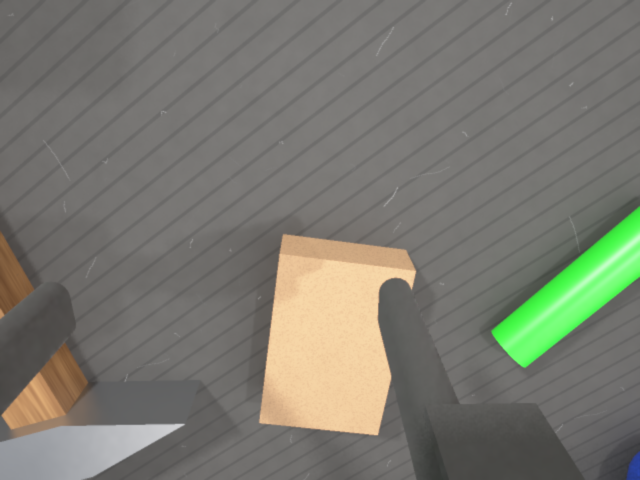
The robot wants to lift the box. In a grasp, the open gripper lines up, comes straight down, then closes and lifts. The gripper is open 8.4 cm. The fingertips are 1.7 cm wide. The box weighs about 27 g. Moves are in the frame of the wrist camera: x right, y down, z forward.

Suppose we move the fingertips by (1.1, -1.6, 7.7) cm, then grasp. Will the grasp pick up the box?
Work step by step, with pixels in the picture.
Open fingertips: (190, 245) and (382, 243)
Their height above the table: 0.4 cm
Way in: a finger hits the box at (390, 269).
Answer: No.

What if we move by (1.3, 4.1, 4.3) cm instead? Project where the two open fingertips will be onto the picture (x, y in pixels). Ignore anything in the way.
(171, 404) and (400, 400)

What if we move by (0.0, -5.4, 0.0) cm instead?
(74, 112) and (377, 110)

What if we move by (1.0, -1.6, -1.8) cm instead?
(79, 252) and (430, 249)

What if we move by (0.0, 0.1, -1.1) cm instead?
(51, 316) and (383, 312)

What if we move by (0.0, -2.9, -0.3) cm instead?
(68, 200) and (379, 197)

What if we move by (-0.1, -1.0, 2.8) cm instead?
(113, 265) and (364, 262)

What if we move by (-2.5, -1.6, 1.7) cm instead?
(23, 249) and (291, 246)

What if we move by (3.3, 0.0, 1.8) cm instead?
(209, 299) and (474, 296)
